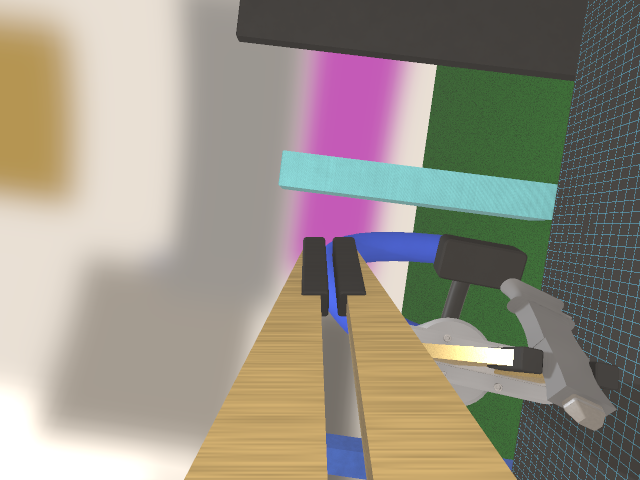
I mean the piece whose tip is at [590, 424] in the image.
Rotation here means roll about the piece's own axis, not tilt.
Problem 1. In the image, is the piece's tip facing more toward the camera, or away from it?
Toward

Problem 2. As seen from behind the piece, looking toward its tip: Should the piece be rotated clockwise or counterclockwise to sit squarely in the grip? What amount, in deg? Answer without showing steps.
17° clockwise
